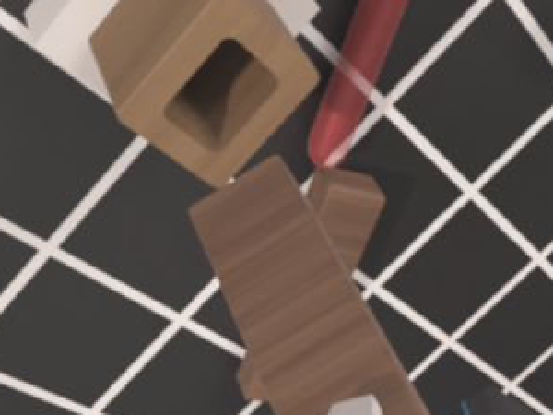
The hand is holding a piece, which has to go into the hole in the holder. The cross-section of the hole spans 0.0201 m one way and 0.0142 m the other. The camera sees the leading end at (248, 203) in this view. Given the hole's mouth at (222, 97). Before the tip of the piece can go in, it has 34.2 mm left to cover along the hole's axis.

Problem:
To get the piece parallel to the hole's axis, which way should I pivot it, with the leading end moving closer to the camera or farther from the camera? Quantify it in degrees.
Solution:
Farther, 0.1°

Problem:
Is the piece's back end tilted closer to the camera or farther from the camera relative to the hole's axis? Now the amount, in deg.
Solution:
Farther, 0.1°

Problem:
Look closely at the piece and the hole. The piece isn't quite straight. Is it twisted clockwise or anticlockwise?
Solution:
clockwise

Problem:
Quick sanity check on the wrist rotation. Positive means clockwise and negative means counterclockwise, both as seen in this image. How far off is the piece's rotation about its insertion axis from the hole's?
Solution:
16.8°

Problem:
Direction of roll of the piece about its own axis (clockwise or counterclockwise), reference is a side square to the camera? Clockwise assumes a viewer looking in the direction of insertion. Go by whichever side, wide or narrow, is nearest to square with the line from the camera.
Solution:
Counterclockwise

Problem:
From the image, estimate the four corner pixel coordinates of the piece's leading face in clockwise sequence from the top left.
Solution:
(192, 207), (274, 156), (302, 200), (225, 248)

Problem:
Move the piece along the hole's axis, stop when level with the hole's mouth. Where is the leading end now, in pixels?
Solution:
(199, 104)
